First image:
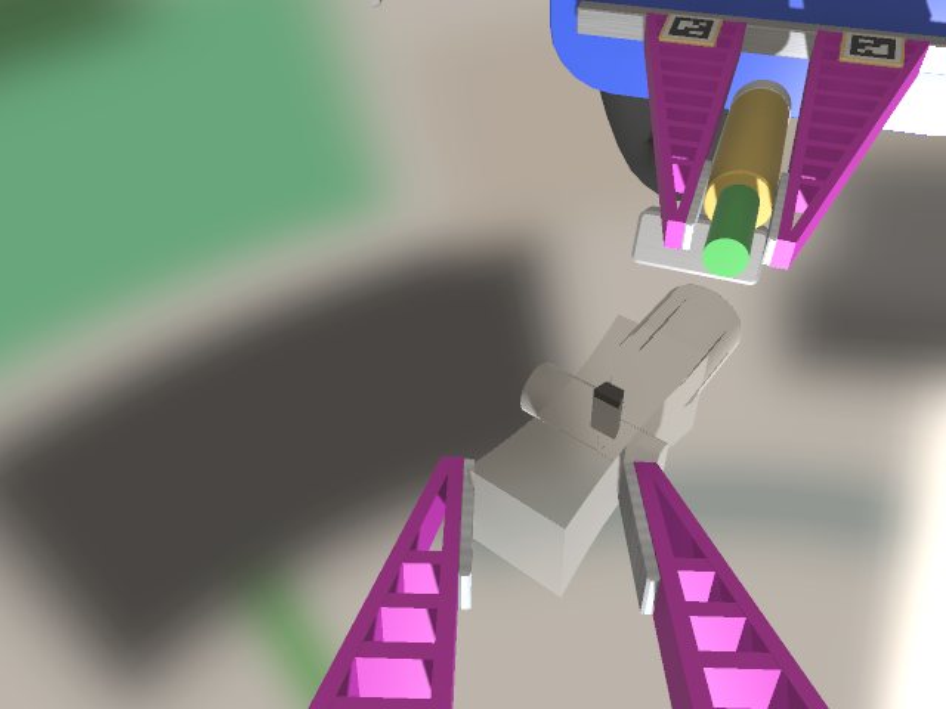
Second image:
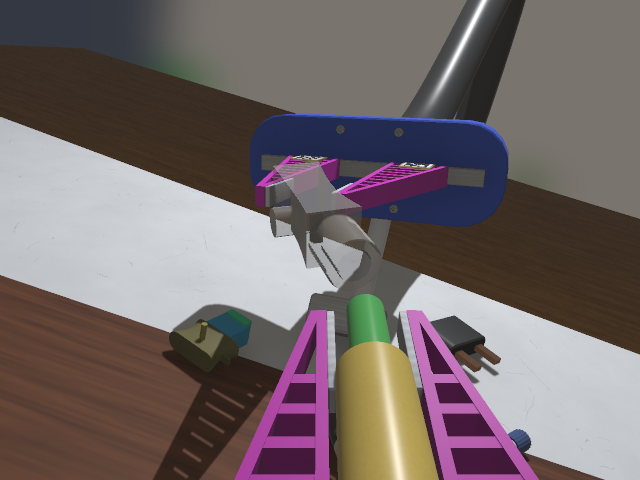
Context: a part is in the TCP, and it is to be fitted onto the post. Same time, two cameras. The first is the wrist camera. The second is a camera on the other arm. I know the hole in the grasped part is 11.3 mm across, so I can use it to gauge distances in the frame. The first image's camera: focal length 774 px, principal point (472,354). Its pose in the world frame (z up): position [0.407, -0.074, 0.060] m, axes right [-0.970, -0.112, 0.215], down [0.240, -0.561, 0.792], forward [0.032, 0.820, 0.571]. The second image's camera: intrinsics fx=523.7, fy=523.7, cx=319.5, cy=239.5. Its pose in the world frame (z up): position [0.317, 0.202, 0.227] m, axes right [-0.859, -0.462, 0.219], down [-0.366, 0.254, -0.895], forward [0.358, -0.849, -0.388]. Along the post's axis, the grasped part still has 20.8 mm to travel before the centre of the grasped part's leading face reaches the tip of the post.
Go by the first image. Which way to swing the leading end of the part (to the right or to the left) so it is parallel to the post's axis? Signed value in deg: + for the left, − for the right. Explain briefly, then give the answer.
Leading end at (701,320)
50 mm back along its center line: (570,469)
If it were straight, that would be at (658,492)
The difference has a component of 91.8 px to the left
At about 5.83 px/mm, that's 91.8 / 5.83 = 15.7 mm
Its tail end leans asin(15.7 / 50) = 18° that way, so its leading end points to the right
Answer: 18
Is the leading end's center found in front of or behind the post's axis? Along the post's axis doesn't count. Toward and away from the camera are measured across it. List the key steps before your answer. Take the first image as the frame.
Leading end at (701,320), post at (725,258)
Gap along the axis ≈ 20.8 mm
Pushed straight on, it lands at (714,268)
Its miss has a component of 12.1 px away from the viewer
Scale that way ≈ 3.68 px/mm
Offset = 12.1 / 3.68 = 3.3 mm
Answer: Behind
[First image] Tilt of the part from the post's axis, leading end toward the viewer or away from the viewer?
Toward
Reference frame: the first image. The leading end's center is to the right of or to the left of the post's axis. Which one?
Left
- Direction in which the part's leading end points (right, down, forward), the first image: [0.63, -0.56, 0.54]
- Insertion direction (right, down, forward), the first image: [0.35, -0.62, 0.70]
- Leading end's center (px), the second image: (354,265)
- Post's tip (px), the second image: (365,310)
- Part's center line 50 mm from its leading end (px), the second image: (308,203)
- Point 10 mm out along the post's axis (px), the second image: (362,292)
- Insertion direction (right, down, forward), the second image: [-0.01, 0.40, -0.91]
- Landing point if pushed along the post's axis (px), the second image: (358,300)
